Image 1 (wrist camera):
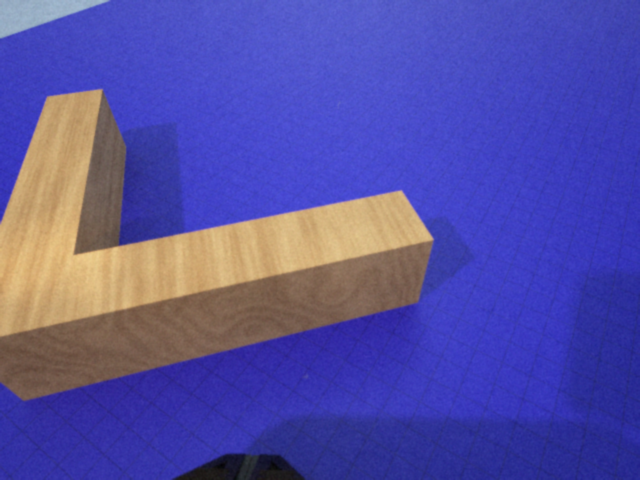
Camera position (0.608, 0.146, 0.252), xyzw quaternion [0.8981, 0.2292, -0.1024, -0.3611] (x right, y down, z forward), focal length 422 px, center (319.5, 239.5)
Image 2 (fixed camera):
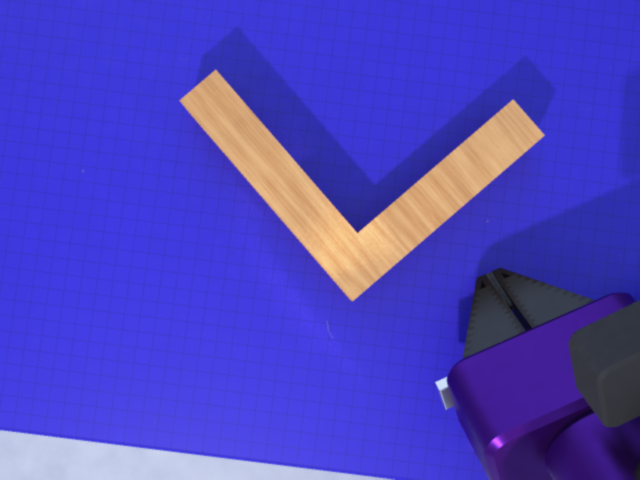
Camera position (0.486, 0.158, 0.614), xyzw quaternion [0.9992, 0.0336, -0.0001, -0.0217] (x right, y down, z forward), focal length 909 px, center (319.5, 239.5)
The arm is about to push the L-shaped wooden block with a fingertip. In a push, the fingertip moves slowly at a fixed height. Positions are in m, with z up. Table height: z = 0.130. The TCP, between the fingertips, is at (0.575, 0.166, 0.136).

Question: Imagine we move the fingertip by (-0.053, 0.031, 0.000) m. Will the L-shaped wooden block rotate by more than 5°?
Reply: No.
